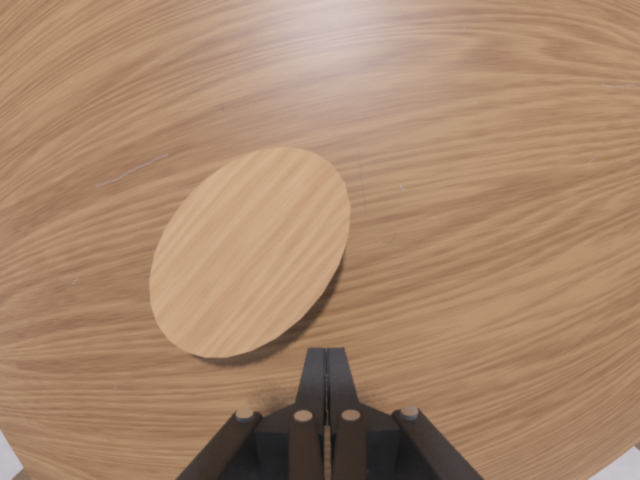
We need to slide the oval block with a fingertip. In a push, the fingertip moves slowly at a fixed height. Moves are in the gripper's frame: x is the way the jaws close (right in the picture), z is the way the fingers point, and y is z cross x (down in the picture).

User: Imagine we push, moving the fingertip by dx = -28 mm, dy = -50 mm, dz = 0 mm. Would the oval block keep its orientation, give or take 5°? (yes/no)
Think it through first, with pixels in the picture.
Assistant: The push goes from [326, 371] to [248, 250].
In the picture, it goes mostly up.
The center of mass is at [246, 255].
The push's line passes through the center of mass.
Pushing up, through the center of mass, slides it with almost no turn.
Answer: yes
